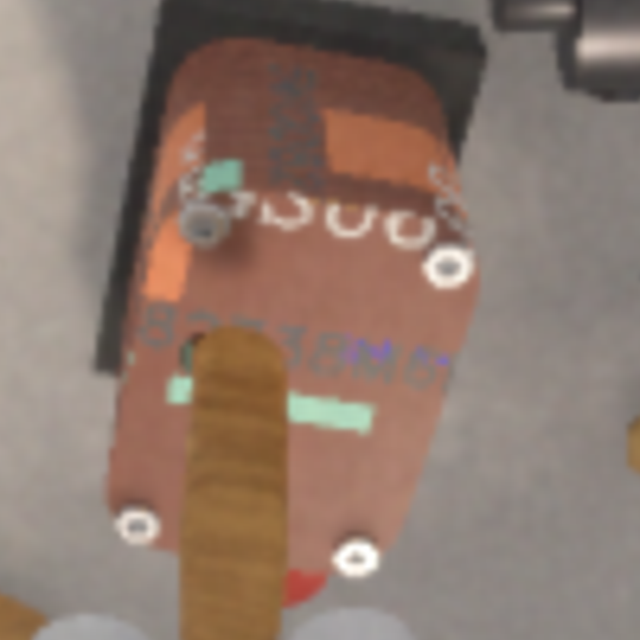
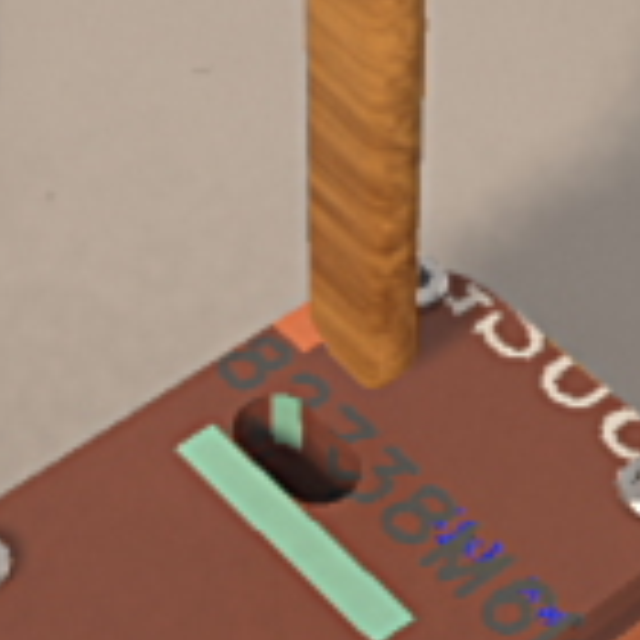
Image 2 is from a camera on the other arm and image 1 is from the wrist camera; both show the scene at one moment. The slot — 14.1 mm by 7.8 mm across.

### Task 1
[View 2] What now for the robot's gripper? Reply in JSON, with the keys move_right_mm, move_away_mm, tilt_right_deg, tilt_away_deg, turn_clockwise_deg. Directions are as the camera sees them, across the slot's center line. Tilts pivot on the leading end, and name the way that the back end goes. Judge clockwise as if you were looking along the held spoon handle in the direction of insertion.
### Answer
{"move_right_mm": -5.9, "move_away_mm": -5.2, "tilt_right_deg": 0, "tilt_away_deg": -1, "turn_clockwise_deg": -2}
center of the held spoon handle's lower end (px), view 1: (240, 338)
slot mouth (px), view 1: (230, 360)
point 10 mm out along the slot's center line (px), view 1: (229, 405)
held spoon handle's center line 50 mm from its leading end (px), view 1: (230, 608)
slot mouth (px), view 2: (296, 449)
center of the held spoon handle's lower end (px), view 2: (360, 362)
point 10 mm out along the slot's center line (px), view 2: (294, 378)
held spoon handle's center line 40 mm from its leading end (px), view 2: (364, 26)
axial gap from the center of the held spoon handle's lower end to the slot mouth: 6.0 mm
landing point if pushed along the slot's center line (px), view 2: (360, 404)
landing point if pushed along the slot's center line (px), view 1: (240, 312)
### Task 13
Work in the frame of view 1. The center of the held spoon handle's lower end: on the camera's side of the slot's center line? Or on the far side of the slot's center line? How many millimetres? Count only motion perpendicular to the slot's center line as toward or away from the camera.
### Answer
camera's side, 7.7 mm
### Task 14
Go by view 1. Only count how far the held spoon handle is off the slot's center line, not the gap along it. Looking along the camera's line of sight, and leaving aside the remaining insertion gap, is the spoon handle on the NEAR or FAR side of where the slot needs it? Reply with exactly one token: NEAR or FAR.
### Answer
NEAR
